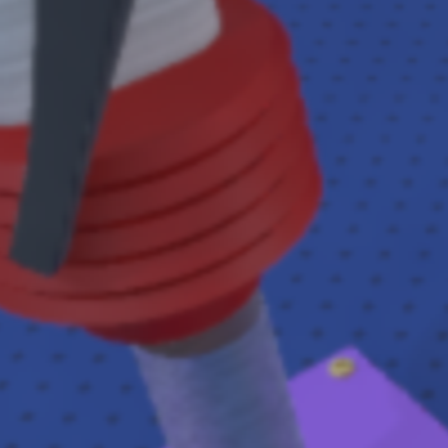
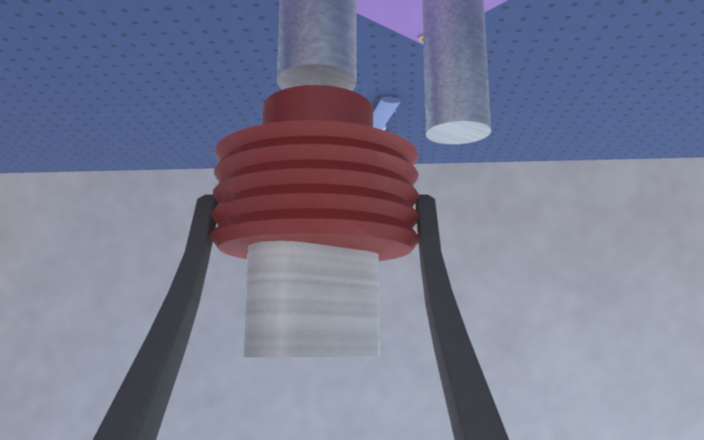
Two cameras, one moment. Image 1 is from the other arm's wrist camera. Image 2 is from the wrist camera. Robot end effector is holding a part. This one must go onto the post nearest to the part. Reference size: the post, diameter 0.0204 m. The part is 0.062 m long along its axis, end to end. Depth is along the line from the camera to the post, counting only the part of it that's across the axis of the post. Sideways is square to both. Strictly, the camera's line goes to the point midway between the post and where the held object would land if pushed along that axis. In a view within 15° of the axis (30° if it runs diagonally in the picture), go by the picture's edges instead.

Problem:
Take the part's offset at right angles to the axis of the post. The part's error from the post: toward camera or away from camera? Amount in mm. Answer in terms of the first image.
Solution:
Away from camera, 1.2 mm.
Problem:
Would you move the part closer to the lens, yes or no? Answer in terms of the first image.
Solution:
Yes
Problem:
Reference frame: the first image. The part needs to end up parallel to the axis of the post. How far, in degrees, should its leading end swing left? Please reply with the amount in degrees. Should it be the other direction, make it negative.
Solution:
0
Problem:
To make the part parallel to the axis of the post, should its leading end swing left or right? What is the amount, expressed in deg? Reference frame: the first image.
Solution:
0°
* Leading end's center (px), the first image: x=167, y=282
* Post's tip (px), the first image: x=195, y=312
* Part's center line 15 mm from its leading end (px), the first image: x=139, y=199
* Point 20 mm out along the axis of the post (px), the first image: x=160, y=204
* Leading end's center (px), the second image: x=318, y=108
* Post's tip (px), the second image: x=316, y=82
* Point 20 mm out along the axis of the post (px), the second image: x=315, y=157
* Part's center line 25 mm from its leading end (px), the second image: x=316, y=202
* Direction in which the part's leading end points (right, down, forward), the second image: [0.00, -0.98, 0.22]
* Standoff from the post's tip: 5.9 mm
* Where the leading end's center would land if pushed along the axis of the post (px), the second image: x=318, y=87
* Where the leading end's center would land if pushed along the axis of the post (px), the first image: x=177, y=312
